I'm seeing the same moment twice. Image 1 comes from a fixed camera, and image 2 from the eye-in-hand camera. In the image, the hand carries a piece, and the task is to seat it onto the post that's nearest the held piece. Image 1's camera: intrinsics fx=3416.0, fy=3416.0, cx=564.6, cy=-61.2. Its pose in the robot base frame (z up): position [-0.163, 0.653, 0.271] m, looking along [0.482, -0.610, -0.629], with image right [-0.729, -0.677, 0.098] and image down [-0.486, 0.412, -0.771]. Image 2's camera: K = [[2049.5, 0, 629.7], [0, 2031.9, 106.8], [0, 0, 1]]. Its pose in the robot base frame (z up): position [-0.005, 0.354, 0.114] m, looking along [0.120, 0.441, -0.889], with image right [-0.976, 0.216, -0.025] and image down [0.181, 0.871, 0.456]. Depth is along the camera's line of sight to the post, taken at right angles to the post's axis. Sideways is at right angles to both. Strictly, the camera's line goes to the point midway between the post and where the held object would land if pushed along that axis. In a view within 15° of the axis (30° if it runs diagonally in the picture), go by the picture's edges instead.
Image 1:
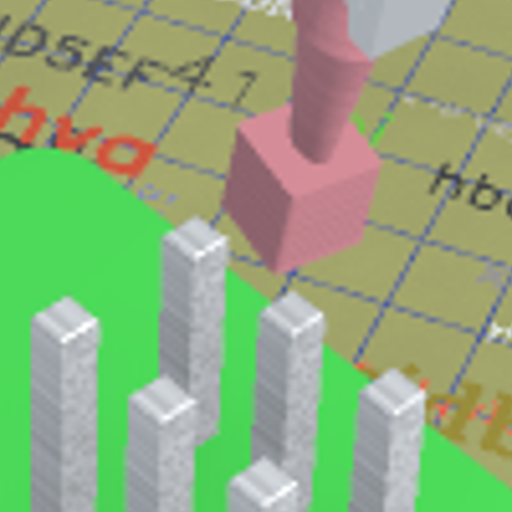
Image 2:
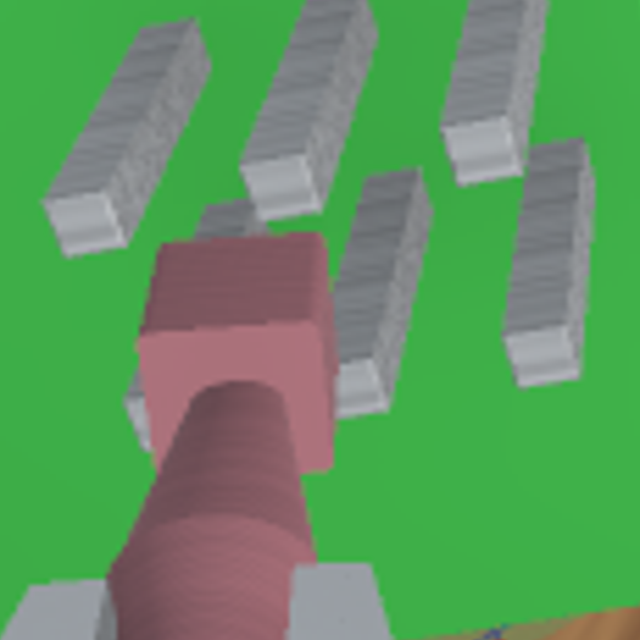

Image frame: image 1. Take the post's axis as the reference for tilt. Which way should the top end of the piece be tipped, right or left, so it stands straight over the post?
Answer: It should be tipped left.

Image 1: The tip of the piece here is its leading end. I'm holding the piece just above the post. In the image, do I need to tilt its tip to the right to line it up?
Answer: Yes

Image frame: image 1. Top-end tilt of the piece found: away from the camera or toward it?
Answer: The top end is tilted 5° toward the camera.

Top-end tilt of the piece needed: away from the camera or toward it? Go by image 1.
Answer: The top end needs tilting 5° away from the camera.

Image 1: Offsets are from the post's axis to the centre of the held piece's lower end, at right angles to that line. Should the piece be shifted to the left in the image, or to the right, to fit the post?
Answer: It should be shifted to the right.

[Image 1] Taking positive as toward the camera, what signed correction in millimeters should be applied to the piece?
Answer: -1 mm

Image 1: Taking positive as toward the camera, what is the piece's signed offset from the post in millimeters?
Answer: +1 mm

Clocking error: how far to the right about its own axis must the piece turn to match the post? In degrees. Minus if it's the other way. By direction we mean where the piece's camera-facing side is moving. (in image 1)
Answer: +11

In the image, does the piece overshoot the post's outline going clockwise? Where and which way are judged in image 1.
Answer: Yes.
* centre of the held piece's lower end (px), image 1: (290, 222)
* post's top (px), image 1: (292, 311)
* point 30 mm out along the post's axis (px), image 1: (304, 137)
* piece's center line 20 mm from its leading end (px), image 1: (317, 113)
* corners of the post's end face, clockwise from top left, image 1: (263, 310), (292, 290), (320, 312), (291, 332)
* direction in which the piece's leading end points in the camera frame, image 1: [-0.21, 0.71, 0.68]
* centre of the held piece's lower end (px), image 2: (249, 306)
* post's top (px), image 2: (279, 191)
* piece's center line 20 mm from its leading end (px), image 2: (231, 444)
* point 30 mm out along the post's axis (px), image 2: (208, 389)
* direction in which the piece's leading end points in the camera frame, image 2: [-0.10, -0.41, 0.91]
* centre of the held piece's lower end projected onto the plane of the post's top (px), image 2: (285, 204)
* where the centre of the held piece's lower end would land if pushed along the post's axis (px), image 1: (284, 317)

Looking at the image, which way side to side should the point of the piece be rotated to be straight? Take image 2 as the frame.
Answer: Right

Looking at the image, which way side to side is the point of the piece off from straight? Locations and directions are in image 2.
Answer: Left

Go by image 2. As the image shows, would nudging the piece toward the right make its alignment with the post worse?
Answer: Yes

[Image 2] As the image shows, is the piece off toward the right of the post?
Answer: Yes
